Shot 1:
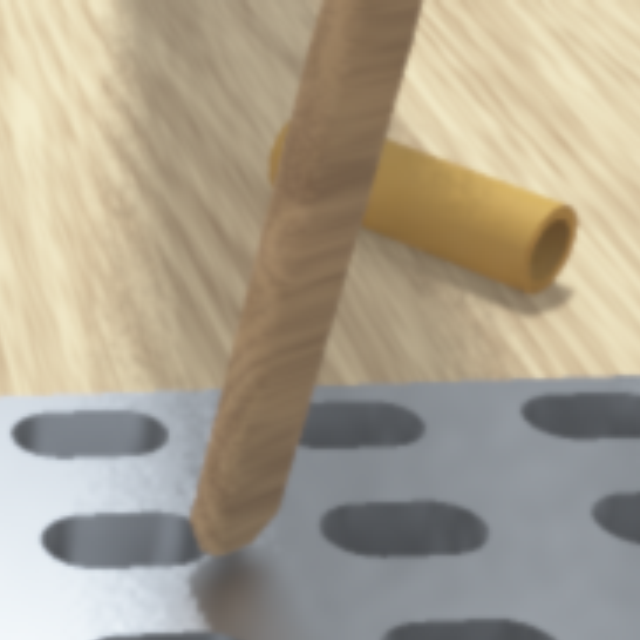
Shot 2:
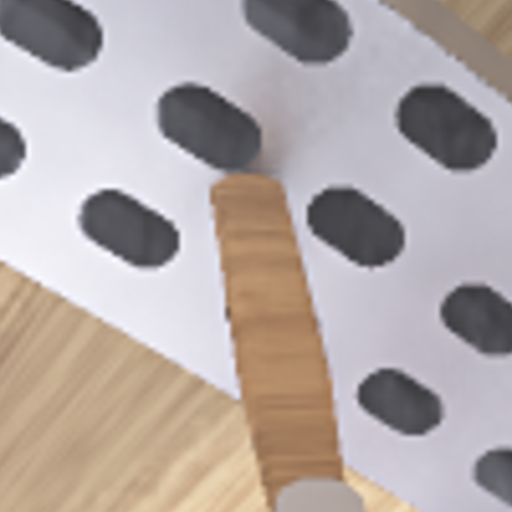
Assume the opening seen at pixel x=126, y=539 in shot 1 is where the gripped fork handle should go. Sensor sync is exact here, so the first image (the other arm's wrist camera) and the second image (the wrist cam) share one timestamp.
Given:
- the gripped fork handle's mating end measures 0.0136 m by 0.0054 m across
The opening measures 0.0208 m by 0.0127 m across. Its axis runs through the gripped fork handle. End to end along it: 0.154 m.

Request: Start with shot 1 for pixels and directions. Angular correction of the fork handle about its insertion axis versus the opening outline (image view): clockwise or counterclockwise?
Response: clockwise

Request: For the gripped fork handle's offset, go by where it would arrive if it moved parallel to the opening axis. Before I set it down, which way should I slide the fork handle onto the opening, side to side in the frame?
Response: Left

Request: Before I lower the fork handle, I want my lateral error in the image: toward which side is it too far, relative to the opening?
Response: The right.

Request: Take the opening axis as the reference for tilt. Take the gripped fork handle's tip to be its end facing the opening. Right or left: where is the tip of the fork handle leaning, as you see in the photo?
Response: left

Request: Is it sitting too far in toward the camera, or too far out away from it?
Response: Too far in toward the camera

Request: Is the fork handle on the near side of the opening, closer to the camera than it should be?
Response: Yes

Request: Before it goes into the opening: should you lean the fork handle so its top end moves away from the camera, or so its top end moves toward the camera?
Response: toward

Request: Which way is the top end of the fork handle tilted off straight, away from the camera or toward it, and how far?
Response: Away from the camera, 2 degrees
